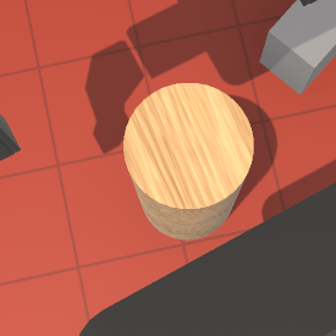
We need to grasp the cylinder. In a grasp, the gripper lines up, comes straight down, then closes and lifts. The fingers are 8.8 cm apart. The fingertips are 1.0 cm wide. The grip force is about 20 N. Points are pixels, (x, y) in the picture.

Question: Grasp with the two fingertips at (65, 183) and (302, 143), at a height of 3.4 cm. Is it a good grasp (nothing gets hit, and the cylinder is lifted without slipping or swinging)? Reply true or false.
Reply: true
